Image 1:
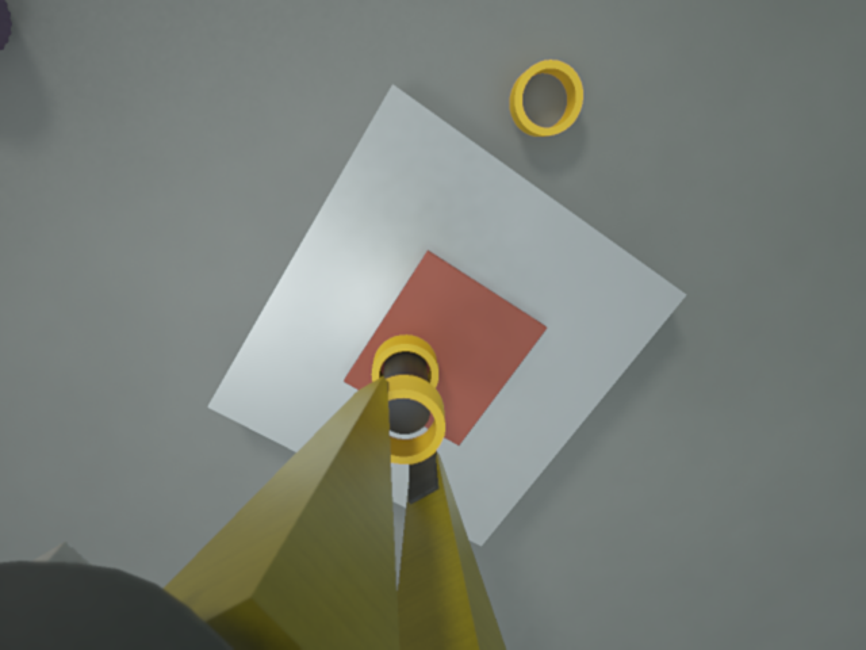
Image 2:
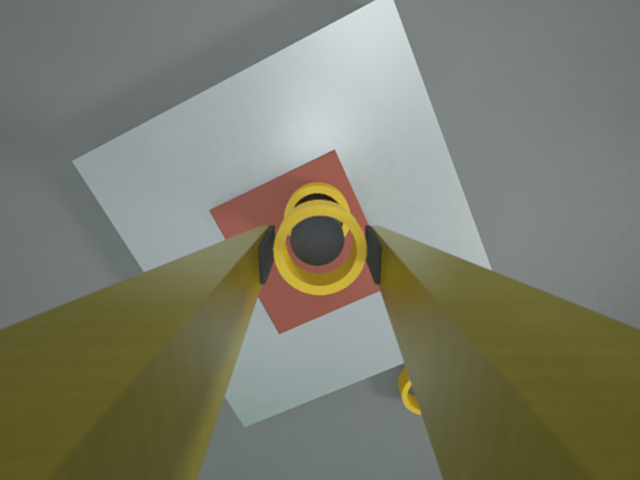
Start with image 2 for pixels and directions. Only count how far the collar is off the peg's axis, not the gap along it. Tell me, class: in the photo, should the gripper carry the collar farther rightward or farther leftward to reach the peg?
It should carry it farther leftward.

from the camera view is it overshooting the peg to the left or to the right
to the right
